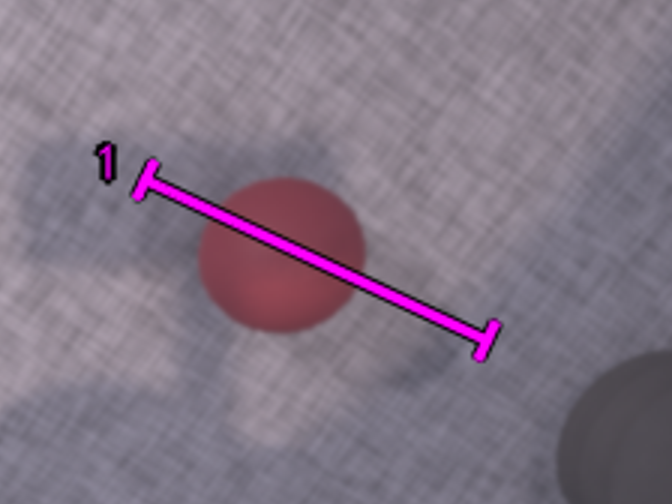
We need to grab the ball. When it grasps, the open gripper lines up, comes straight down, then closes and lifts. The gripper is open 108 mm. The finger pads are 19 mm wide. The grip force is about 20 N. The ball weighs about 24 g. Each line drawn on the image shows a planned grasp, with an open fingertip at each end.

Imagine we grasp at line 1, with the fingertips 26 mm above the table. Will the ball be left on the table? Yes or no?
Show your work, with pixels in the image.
Open fingertips: (145, 179) and (487, 340)
Way in: clear.
The fingers overlap it by 17 mm from their tips.
Width at the pads: 40 mm
Once gripped, the pads press on it about 10° from head-on.
Weight: about 24 g
Center of mass: (279, 256), 3 mm horizontally from the middle of where it's gripped
The pads can hold that.
Answer: No
